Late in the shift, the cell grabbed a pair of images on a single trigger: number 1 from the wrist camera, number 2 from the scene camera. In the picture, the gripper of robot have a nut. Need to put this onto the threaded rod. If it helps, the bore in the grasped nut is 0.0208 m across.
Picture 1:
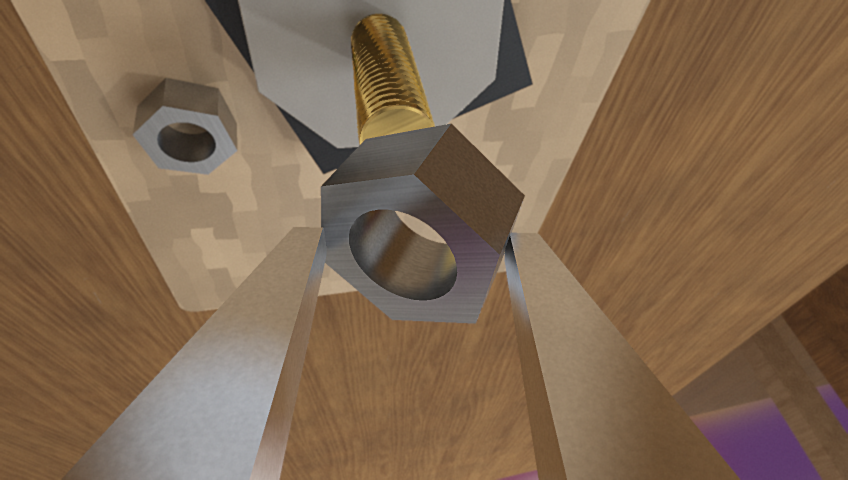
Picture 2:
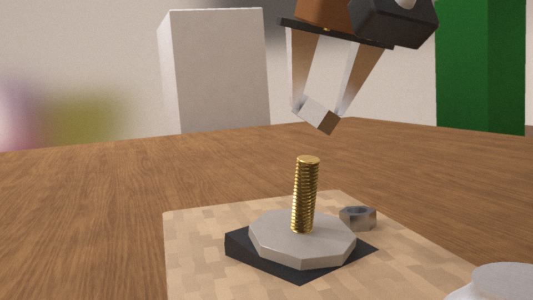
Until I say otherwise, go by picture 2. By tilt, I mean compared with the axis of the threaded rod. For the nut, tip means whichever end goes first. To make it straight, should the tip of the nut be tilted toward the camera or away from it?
The tip should be tilted 13.0° away from the camera.

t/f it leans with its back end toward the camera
false

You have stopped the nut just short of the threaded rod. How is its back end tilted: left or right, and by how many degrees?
Right, 27.4°

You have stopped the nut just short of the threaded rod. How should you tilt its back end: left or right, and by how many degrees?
Left, 27.4°

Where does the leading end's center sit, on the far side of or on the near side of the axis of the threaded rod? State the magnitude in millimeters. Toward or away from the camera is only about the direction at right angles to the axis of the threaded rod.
near side, 6.2 mm

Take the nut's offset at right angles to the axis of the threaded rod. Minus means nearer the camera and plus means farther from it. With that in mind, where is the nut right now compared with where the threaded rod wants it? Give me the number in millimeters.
-6.2 mm

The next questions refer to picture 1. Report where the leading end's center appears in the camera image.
(436, 202)

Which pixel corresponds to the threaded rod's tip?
(398, 141)

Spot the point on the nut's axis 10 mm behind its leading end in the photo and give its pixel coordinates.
(416, 233)

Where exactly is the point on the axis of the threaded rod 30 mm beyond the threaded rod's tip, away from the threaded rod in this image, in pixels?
(413, 218)

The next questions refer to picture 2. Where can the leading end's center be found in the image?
(309, 123)

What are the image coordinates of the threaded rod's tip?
(308, 158)

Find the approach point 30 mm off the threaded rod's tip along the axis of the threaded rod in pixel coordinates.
(312, 123)

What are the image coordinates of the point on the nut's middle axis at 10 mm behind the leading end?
(316, 112)

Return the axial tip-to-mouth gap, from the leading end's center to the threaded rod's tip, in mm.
31.6 mm

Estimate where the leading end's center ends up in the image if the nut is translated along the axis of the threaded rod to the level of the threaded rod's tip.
(306, 160)

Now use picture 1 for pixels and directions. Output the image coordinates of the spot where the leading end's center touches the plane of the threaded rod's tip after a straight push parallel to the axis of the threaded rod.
(415, 123)
